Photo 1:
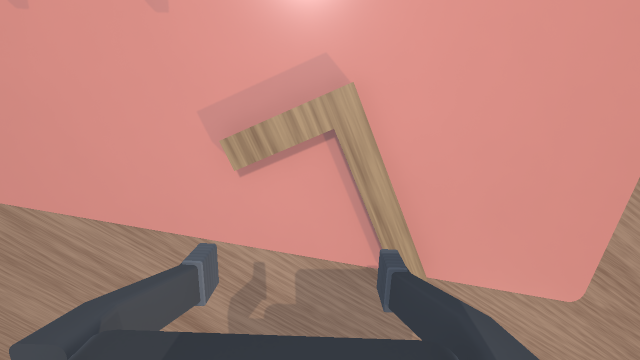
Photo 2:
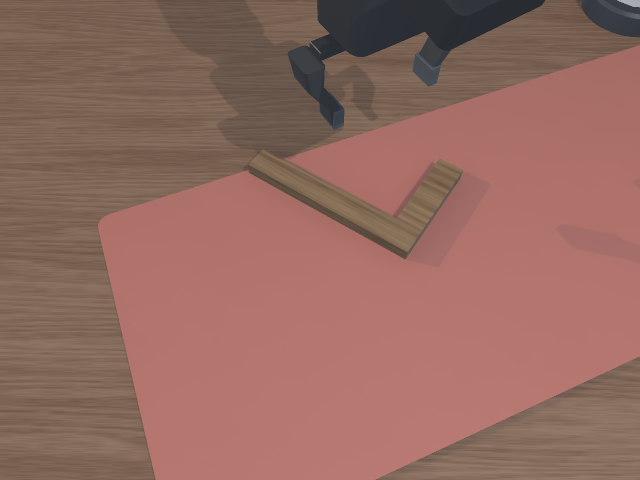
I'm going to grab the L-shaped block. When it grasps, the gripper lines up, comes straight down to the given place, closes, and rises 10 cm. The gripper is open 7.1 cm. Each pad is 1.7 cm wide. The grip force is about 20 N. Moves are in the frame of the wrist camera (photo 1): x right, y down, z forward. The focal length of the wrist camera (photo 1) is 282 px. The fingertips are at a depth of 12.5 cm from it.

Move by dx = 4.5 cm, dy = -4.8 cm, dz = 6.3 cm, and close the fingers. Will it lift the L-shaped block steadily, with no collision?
Yes
